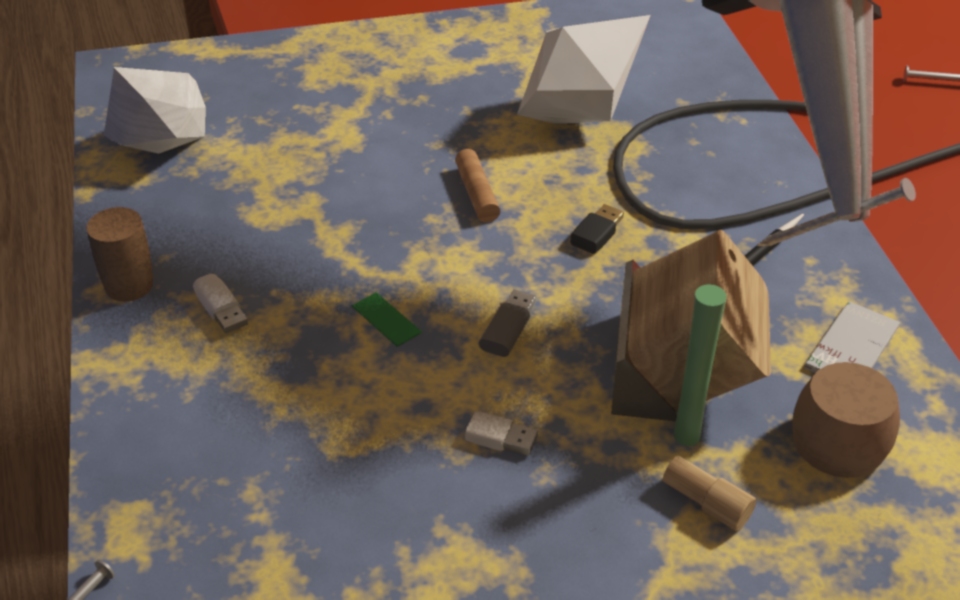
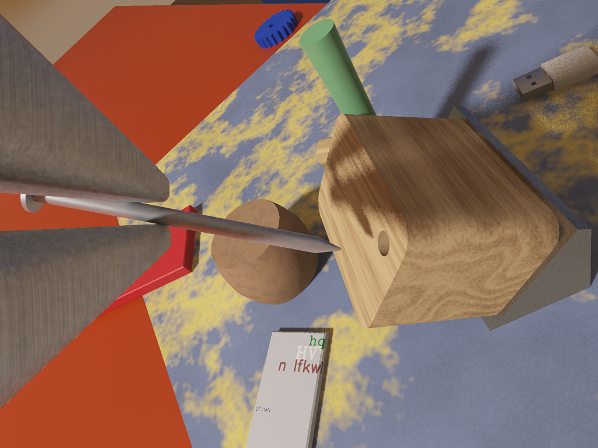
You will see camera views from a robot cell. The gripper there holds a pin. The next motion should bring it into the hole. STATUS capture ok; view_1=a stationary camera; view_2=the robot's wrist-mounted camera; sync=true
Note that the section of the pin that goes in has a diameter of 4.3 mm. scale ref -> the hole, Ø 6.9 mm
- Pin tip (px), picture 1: (757, 245)
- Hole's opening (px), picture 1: (732, 255)
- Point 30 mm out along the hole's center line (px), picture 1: (792, 228)
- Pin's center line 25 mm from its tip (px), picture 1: (804, 227)
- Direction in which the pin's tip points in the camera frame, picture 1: [-0.66, 0.27, 0.70]
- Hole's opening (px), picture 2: (383, 243)
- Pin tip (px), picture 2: (340, 249)
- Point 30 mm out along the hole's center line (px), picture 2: (272, 248)
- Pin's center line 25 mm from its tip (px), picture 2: (245, 231)
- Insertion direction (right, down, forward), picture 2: [0.97, -0.03, 0.25]
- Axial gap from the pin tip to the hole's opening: 12 mm
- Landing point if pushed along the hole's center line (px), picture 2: (383, 247)
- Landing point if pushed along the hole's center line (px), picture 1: (733, 256)
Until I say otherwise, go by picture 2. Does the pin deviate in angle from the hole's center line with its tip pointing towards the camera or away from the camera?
Towards
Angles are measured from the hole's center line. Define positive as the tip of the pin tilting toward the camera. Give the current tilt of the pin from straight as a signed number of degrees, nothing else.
6
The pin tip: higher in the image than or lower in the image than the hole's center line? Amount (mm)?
1 mm lower
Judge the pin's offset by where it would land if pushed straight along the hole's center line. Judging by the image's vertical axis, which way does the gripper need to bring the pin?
Up
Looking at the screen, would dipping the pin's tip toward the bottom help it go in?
No
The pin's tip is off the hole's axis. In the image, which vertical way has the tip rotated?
Down
